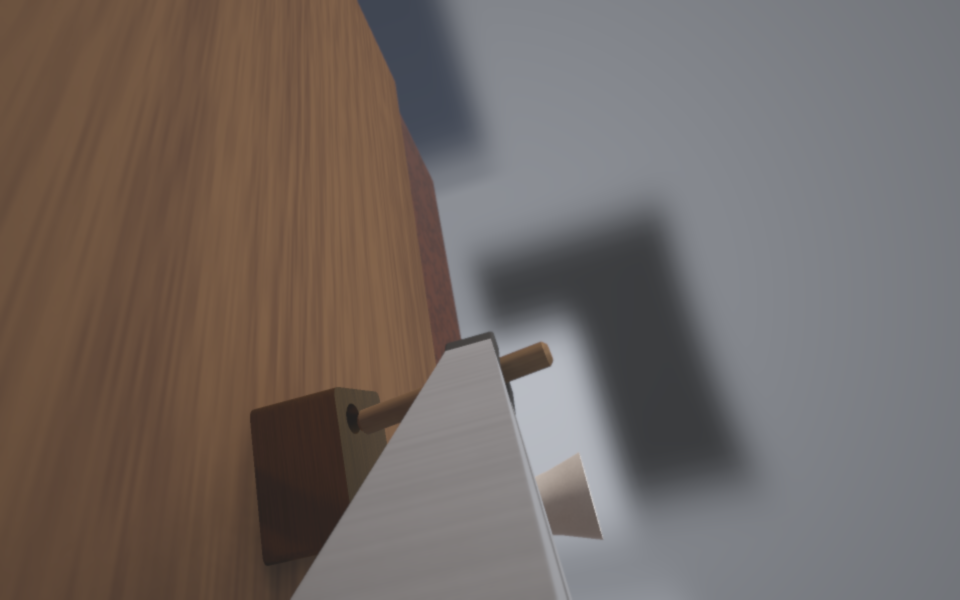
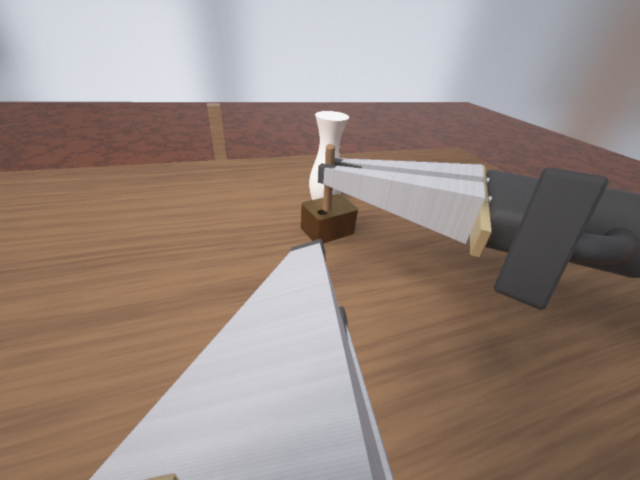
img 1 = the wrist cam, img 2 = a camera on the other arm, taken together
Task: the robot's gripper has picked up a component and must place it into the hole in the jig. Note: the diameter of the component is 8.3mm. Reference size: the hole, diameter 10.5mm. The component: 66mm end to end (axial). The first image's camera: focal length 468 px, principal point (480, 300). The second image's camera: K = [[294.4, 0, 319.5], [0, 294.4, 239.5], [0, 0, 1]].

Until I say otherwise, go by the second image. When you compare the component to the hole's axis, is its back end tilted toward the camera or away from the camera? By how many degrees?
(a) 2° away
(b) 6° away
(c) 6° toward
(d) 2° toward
c

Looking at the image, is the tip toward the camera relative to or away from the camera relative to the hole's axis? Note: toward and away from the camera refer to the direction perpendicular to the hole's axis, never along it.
Toward

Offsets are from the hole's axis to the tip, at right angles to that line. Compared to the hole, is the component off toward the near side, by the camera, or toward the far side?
Toward the near side, 2 mm.

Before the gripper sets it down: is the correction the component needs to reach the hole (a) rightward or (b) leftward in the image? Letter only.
b

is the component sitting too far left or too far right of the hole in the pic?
too far right

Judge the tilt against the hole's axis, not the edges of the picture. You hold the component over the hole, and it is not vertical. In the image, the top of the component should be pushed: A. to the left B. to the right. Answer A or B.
B

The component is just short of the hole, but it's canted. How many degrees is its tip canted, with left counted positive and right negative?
-2°
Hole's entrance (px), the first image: (353, 418)
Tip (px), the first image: (361, 423)
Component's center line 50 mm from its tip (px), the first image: (502, 370)
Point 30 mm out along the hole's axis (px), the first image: (436, 397)
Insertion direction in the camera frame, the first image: [-0.96, 0.27, 0.12]
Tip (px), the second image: (327, 209)
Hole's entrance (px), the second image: (322, 212)
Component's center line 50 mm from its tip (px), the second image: (329, 162)
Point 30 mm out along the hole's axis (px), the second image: (324, 184)
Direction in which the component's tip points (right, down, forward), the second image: [-0.02, 0.73, 0.68]
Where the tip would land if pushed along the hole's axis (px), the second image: (326, 213)
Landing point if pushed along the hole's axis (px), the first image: (348, 426)

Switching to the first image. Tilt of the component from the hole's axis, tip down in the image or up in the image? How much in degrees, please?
Down, 6°

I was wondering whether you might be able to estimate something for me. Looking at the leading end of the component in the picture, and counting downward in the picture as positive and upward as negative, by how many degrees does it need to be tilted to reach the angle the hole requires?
-6°
